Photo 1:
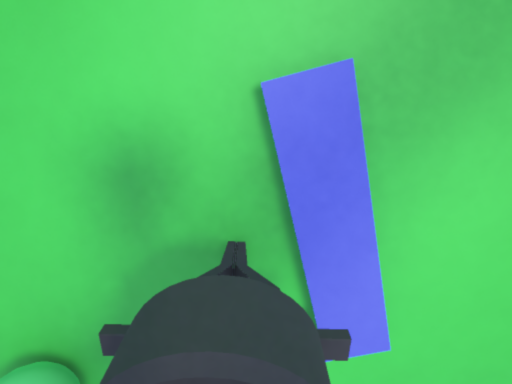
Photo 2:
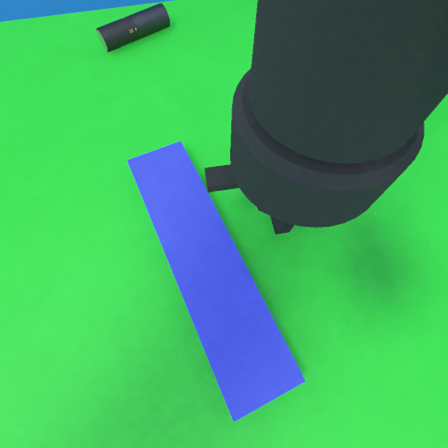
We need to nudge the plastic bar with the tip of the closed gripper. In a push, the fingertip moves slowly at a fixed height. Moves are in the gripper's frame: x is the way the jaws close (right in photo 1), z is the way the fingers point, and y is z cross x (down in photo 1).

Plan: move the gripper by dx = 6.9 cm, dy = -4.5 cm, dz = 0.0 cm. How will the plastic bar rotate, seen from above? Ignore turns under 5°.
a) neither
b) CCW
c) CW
c
